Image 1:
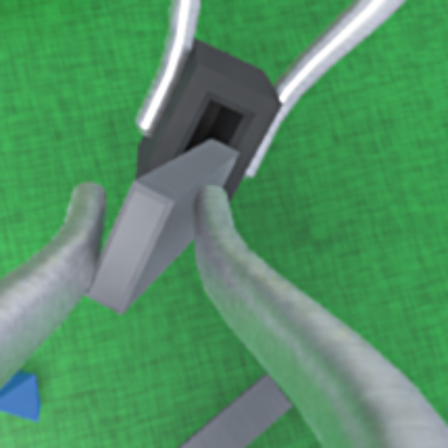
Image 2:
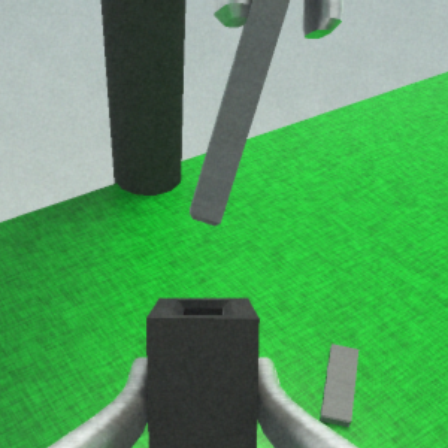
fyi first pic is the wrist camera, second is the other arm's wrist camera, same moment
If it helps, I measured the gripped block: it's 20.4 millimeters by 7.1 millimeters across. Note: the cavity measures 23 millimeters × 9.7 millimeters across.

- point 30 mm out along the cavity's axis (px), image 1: (215, 188)
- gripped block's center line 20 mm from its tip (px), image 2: (229, 133)

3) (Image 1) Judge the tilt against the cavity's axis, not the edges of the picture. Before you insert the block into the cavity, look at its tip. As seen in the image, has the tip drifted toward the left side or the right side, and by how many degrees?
The right side, 11.6 degrees

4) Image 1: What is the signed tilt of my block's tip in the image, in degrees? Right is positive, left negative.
11.6°
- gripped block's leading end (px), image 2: (202, 219)
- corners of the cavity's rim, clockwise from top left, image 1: (210, 100), (245, 117), (204, 194), (170, 179)
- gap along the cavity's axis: 20.3 mm
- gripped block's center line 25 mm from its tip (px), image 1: (185, 202)
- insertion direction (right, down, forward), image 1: [0.03, -0.33, 0.94]
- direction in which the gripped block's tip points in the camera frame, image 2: [-0.30, 0.92, 0.27]

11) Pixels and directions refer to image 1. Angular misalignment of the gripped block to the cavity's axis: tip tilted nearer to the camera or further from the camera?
further

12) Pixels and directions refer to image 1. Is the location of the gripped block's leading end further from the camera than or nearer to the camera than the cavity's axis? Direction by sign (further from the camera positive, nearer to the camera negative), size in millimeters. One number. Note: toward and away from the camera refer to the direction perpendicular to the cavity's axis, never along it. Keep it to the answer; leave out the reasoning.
2.2

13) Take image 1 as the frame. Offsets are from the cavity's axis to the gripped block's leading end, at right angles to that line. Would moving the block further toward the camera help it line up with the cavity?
Yes
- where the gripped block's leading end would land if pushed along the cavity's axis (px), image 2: (202, 305)
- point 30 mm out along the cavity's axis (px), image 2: (203, 175)

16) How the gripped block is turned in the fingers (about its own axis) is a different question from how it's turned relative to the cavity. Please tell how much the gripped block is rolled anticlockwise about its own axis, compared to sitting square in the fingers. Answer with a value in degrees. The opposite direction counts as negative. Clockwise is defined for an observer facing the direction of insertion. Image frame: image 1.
-23.1
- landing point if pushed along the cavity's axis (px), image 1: (203, 157)
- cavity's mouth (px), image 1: (207, 148)

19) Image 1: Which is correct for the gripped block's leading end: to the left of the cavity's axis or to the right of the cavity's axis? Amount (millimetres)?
1.5 mm left
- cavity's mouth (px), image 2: (203, 306)
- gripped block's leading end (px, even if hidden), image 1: (207, 184)

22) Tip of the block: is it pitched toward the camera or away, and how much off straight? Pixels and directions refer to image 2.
Away, 3.9°
